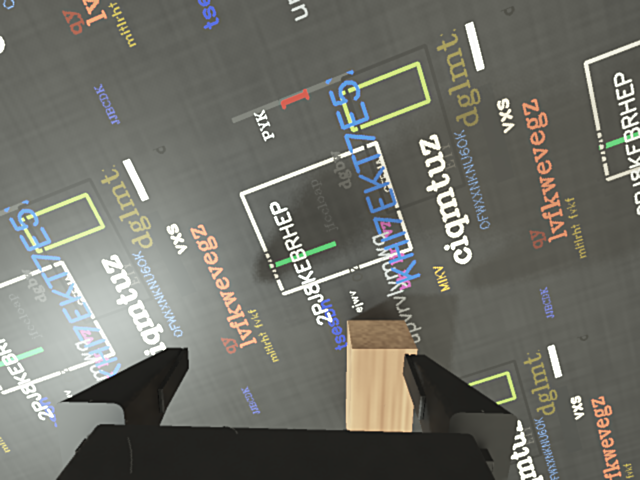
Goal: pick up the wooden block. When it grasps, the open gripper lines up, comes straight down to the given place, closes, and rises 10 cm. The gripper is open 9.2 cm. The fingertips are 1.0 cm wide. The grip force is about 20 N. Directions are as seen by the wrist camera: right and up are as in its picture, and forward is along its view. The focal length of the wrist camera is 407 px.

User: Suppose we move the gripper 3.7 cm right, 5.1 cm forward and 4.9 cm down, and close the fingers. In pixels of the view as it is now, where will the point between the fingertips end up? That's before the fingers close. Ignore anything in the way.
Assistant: (368, 421)

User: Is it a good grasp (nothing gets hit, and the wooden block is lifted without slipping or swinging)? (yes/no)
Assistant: yes

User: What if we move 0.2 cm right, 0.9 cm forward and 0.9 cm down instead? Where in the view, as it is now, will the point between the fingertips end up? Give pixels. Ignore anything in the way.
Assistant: (302, 374)
